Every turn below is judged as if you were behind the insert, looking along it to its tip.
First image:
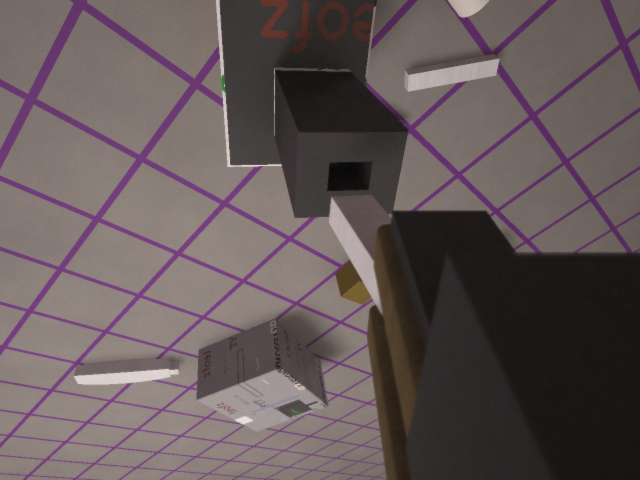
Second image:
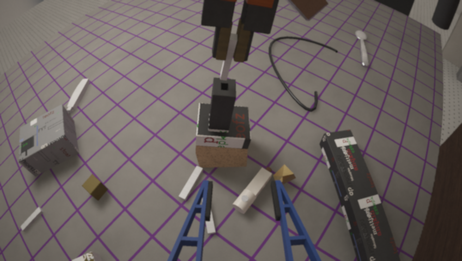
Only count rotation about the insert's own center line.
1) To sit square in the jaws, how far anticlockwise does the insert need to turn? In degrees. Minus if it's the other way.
5
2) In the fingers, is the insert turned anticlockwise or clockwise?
Clockwise
